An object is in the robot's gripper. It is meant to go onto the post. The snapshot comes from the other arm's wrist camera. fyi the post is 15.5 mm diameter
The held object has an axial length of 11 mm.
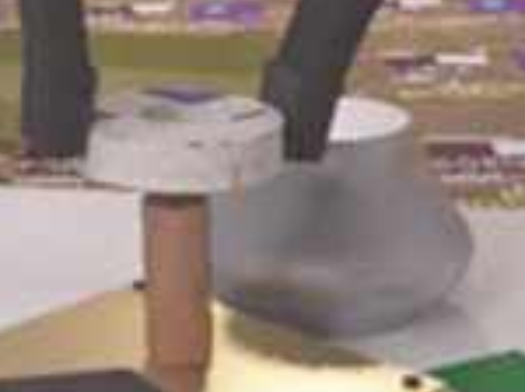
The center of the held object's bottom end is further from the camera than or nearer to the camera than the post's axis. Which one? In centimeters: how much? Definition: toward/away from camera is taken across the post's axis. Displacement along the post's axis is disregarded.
Unclear from this view: somewhere between 1.00 cm nearer and 0.20 cm further. A closer look or another angle would help.
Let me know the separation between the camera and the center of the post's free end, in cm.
34.7 cm
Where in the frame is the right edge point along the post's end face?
(203, 193)
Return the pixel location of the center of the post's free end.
(174, 193)
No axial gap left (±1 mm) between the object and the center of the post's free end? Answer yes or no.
No
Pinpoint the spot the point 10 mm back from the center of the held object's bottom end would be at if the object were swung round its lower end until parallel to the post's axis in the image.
(171, 117)
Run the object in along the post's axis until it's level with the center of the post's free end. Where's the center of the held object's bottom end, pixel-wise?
(174, 194)
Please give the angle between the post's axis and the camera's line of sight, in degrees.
72
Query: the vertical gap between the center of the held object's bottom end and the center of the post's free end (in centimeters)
0.81
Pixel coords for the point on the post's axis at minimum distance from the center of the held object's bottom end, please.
(172, 159)
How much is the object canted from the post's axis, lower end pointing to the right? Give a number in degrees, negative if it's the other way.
-3
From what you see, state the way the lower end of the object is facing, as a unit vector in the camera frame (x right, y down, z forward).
[0.01, 0.99, 0.15]
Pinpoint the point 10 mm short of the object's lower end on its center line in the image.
(173, 117)
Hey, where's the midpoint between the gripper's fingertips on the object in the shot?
(172, 147)
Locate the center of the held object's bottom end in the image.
(173, 160)
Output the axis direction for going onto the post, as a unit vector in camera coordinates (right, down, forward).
[0.06, 0.99, 0.14]
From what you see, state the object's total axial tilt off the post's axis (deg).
3
